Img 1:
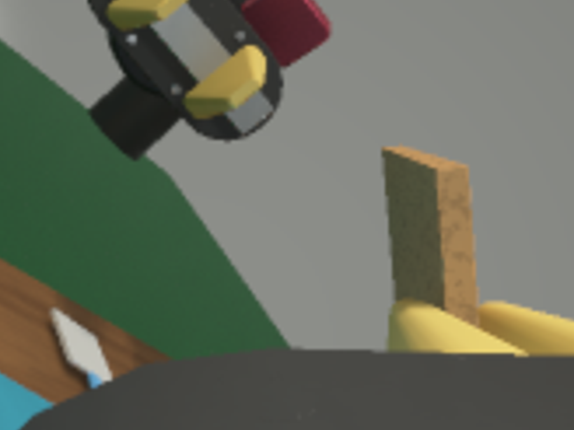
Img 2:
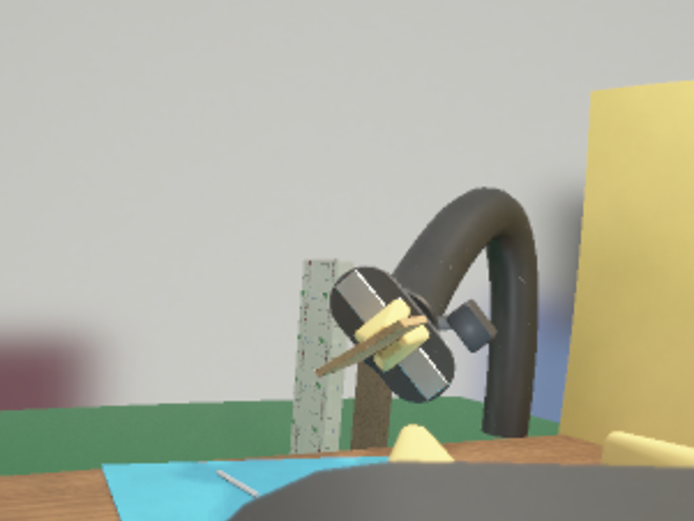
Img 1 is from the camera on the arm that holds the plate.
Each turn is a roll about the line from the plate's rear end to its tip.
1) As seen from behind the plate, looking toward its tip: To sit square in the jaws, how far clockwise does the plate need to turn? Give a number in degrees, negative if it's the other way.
7.7
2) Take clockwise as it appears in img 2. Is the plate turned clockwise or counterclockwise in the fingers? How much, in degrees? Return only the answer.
7.7° clockwise
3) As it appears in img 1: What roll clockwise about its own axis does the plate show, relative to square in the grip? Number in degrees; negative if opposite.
-7.7
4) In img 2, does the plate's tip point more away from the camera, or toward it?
Toward
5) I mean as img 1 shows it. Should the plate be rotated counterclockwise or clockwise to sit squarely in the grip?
Clockwise
